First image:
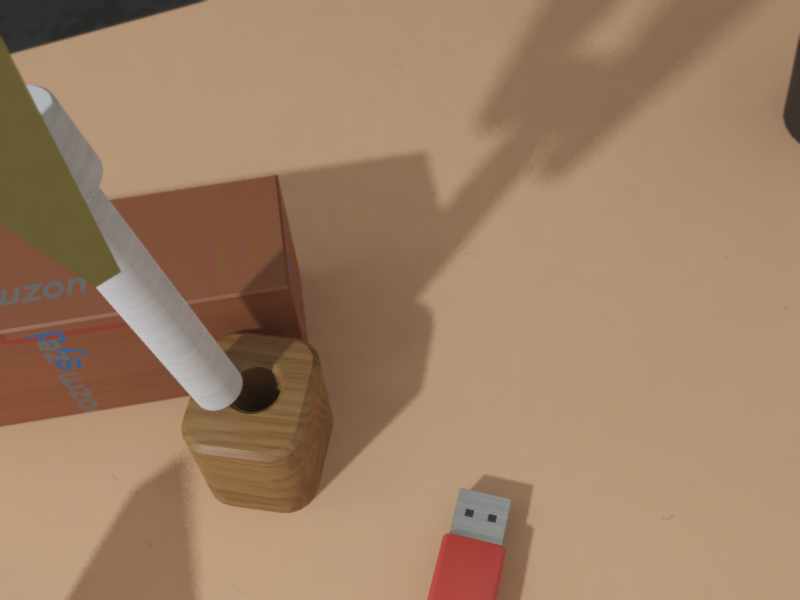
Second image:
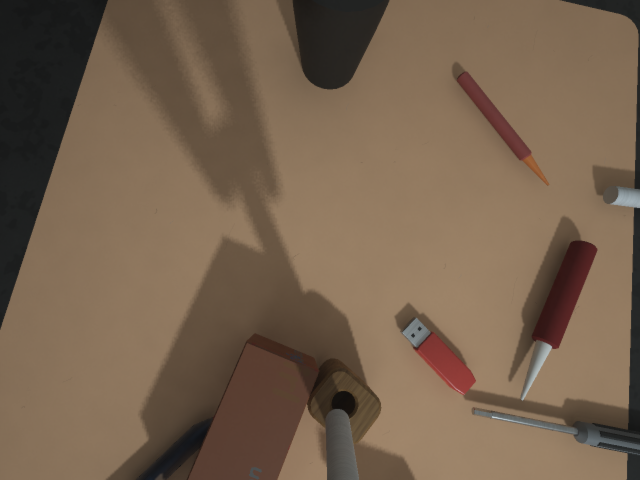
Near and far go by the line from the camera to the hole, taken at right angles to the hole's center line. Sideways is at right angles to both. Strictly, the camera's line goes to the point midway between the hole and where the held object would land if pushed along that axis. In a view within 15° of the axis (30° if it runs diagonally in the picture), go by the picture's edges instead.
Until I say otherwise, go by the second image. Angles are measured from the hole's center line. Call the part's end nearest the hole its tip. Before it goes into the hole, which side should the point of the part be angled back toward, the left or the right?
It should be angled back toward the left.
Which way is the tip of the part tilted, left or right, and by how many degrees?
Right, 7.9 degrees
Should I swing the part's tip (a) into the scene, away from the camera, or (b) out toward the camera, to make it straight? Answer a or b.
a
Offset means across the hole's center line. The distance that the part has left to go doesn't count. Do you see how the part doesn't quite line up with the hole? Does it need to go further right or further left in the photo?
It needs to go further right.
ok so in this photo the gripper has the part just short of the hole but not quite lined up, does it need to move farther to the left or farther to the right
farther to the right
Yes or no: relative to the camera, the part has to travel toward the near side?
Yes
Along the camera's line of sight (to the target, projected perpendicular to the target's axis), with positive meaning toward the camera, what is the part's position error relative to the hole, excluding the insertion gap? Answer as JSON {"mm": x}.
{"mm": -5.0}
